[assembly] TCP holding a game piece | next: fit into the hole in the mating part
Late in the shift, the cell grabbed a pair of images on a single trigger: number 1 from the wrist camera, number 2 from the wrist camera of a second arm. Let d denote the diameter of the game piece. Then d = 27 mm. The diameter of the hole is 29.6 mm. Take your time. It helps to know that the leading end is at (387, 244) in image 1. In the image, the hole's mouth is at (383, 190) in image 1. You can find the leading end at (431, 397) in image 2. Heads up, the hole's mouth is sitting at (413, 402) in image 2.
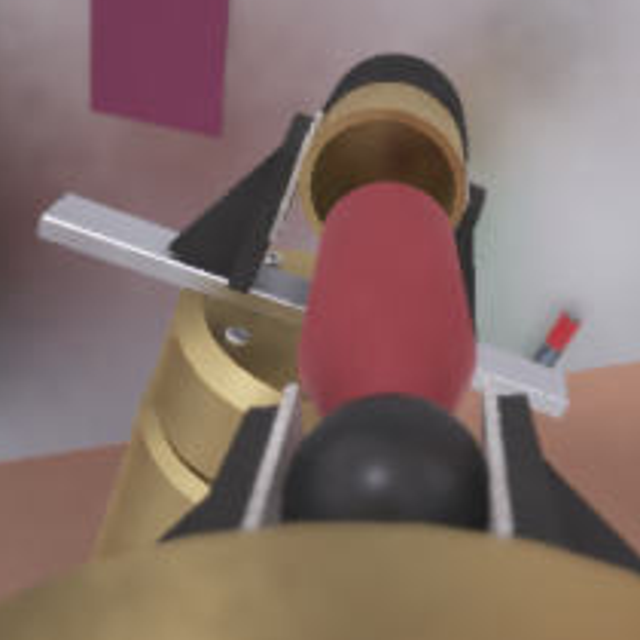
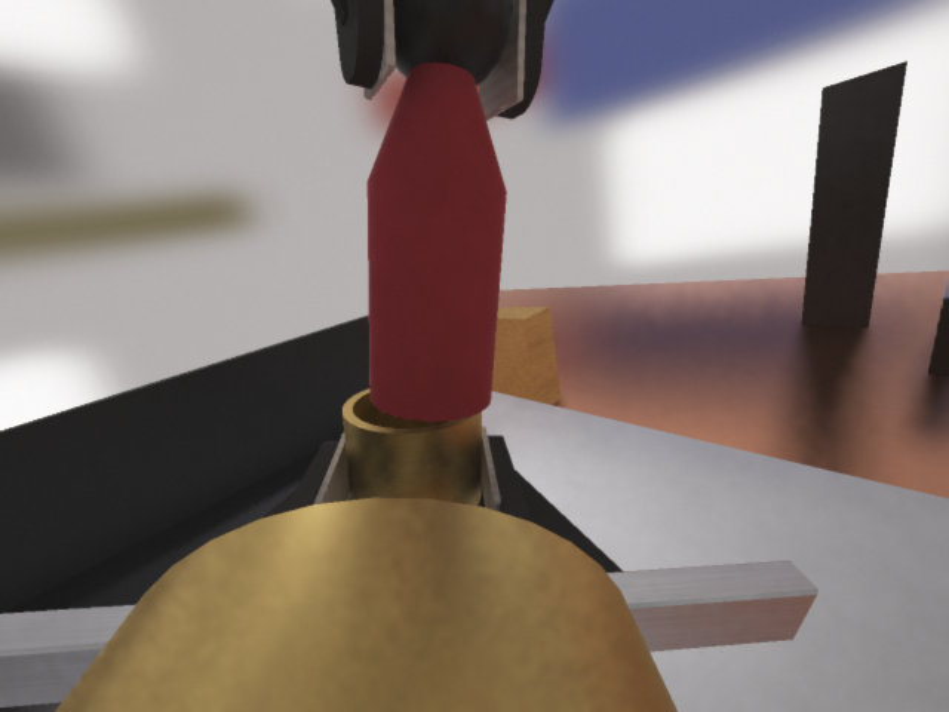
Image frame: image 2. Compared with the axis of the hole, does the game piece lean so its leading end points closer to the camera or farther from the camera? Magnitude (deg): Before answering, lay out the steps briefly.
If it were straight, the game piece would be seen about 69° from end-on
It's seen about 69° from end-on
Its rear end leans 69 - 69 = 0°
Answer: 0°
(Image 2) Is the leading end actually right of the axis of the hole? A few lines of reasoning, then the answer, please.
Leading end at (431, 397), hole at (413, 402)
Gap along the axis ≈ 4.5 mm
Pushed straight in, it lands at (432, 416)
Its miss has a component of 17.6 px right
Scale that way ≈ 4.19 px/mm
Offset = 17.6 / 4.19 = 4.2 mm
Answer: Yes
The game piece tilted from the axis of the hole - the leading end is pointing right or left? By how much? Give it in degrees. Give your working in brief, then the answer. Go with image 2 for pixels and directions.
Leading end at (431, 397)
50 mm back along its center line: (439, 153)
If it were straight, that would be at (424, 152)
The difference has a component of 15.5 px right
At about 5.24 px/mm, that's 15.5 / 5.24 = 3.0 mm
Its rear end leans asin(3.0 / 50) = 3° that way, so its leading end points left
Answer: Left, 3°
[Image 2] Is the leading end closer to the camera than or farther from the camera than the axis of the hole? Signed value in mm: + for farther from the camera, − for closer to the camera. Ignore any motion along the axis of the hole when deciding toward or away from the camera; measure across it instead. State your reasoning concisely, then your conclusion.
Image 2: leading end at (431, 397), hole at (413, 402)
Image 1: leading end at (387, 244), hole at (383, 190)
Let g be the gap along the axis, d the offset away from image 2's camera, and s the offset to the right in image 2
s ≈ 4.2 mm
In image 2 it looks 0.8 mm out along the axis: 0.93 g + 0.37 d - 0.01 s = 0.8
In image 1 it looks 10.4 mm out along the axis: 0.33 g - 0.93 d + 0.13 s = 10.4
Solving: g = 4.5 mm, d = -9.0 mm
Answer: -9.0
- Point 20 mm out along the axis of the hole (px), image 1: (376, 227)
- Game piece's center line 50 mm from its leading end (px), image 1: (388, 385)
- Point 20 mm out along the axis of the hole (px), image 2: (410, 323)
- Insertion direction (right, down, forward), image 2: [0.00, 0.96, 0.26]
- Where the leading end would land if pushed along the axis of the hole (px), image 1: (389, 235)
